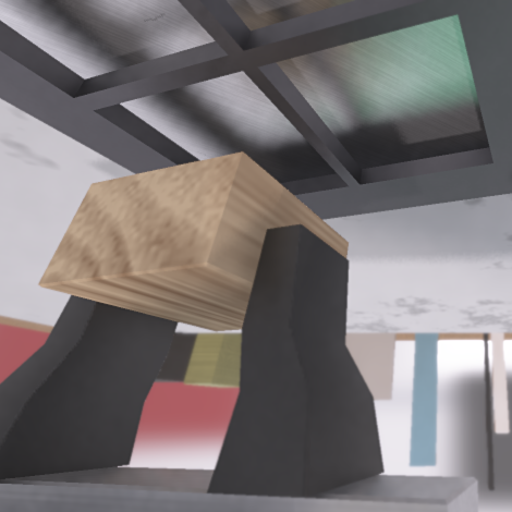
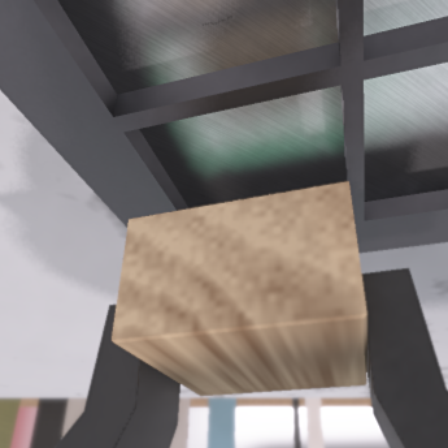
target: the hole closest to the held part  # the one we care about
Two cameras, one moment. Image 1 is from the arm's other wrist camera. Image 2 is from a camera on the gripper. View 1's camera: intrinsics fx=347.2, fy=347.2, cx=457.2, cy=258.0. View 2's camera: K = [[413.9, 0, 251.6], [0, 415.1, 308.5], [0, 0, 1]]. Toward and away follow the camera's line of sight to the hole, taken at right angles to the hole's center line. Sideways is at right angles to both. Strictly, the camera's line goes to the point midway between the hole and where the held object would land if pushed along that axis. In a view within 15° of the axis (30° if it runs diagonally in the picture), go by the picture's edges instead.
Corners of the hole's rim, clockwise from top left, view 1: (92, 110), (242, 71), (349, 186), (238, 204)
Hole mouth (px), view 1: (240, 154)
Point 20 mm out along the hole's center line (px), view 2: (253, 264)
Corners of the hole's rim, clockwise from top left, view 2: (123, 132), (342, 85), (350, 223), (199, 244)
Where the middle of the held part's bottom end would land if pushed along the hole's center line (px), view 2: (257, 198)
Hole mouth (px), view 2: (253, 184)
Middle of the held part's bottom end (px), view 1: (239, 216)
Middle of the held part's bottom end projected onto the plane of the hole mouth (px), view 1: (253, 165)

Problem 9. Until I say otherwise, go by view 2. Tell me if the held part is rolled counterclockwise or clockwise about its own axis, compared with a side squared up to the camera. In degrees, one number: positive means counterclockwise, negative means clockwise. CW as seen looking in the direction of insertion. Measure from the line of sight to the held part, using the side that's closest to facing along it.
+13
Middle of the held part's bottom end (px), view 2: (258, 258)

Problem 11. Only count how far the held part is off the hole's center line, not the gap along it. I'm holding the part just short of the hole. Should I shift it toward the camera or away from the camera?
I should shift it toward the camera.

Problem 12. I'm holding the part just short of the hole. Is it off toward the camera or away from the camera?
It's off away from the camera.
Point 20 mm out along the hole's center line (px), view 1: (219, 220)

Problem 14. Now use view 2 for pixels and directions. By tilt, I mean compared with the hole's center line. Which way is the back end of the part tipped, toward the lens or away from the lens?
Toward the lens

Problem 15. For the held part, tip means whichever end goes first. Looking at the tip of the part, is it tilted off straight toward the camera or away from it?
Away
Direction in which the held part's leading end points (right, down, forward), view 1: [-0.01, -0.91, 0.42]
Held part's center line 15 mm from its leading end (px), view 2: (259, 322)
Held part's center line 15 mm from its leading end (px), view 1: (223, 269)

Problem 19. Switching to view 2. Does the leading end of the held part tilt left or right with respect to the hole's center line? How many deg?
0°

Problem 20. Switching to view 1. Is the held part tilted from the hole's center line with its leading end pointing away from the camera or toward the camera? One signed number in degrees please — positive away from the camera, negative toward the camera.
+1
